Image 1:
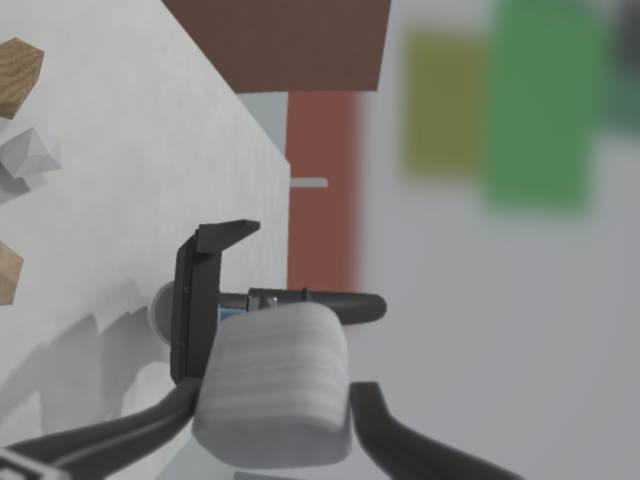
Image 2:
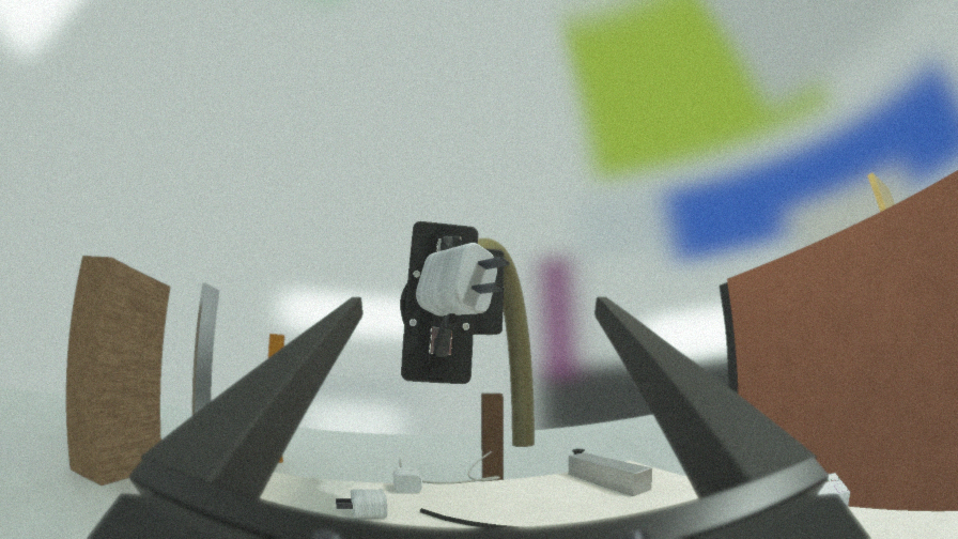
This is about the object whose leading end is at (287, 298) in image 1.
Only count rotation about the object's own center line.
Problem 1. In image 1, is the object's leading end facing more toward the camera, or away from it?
away

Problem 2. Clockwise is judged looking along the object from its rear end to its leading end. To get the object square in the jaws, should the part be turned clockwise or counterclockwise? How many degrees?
clockwise, 14°

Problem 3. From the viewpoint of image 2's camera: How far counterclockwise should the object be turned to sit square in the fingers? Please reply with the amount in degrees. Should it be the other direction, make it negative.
14
